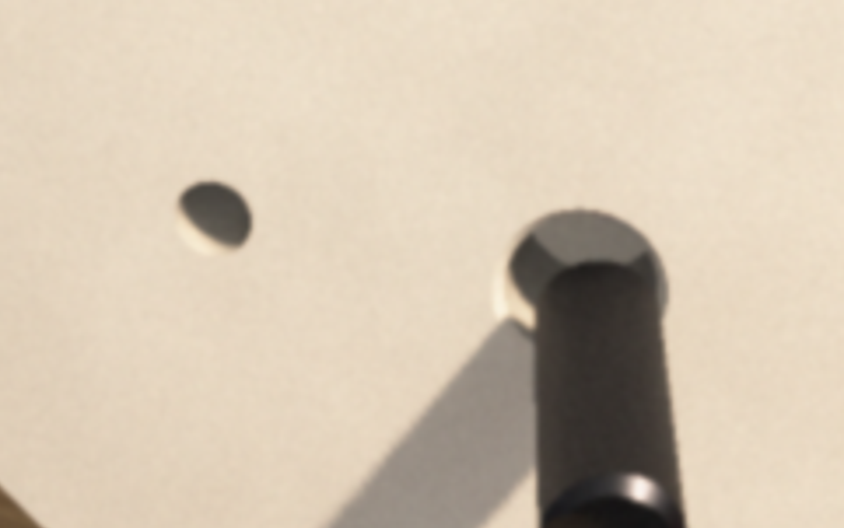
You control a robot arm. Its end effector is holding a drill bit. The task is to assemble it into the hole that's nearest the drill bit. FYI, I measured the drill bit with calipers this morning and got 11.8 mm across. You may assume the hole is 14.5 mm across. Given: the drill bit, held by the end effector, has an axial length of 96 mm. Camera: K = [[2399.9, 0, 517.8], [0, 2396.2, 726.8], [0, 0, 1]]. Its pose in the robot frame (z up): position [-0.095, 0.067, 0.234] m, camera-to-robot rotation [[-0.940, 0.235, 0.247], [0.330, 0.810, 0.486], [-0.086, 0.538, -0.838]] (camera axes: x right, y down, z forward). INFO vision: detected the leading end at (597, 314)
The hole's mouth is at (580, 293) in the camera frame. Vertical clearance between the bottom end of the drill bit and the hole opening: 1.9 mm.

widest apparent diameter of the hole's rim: 156 px
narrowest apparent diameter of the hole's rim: 145 px
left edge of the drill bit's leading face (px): (546, 308)
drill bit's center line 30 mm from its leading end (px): (607, 468)
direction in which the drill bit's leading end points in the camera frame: [0.00, -0.56, 0.83]
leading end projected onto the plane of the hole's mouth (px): (598, 306)
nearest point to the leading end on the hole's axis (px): (578, 301)
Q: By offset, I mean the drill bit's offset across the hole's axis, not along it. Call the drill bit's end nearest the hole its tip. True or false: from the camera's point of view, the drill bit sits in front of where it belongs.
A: False
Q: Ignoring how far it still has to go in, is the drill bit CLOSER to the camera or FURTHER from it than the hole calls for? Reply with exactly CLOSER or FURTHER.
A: FURTHER
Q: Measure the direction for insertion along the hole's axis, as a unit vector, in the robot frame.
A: [0.00, 0.00, -1.00]
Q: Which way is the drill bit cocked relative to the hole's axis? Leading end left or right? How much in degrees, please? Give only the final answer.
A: left, 5.2 degrees
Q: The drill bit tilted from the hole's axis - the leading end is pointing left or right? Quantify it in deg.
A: left, 5.2 degrees
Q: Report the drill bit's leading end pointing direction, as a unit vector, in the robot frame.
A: [0.07, -0.06, -1.00]
